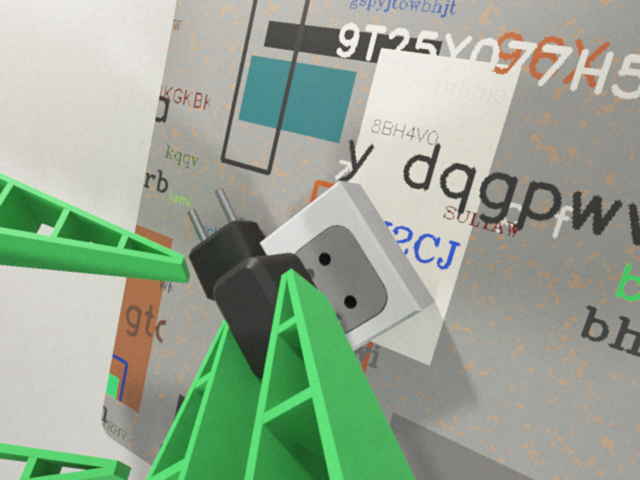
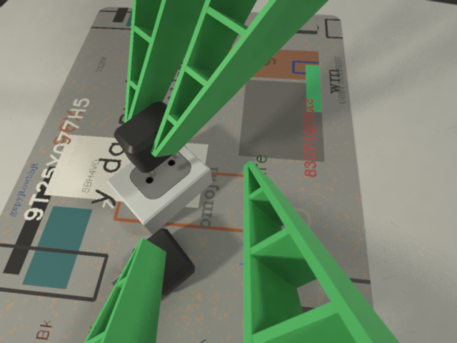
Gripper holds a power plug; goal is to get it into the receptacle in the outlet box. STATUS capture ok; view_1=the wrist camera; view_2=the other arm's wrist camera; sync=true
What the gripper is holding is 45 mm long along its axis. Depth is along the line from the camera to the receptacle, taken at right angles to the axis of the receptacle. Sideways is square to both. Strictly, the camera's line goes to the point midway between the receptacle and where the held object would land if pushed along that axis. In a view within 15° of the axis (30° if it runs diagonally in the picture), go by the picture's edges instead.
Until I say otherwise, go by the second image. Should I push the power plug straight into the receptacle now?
Not yet. Shift the power plug 4.1 mm to the left and 2.8 mm away from the viewer. Then guide it straight in.
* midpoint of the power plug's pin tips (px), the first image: [323, 296]
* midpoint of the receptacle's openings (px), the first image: [337, 280]
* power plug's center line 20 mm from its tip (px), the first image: [296, 305]
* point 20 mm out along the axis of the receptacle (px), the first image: [313, 287]
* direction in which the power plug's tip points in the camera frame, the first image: [0.44, -0.05, 0.89]
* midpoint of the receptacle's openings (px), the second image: [160, 171]
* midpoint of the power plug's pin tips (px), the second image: [164, 165]
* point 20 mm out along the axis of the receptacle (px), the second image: [153, 156]
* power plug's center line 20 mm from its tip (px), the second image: [157, 148]
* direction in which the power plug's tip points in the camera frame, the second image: [0.03, 0.47, 0.88]
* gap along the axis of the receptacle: 9.4 mm
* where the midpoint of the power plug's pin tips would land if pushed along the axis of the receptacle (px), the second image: [167, 172]
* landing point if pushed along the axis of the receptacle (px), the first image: [333, 292]
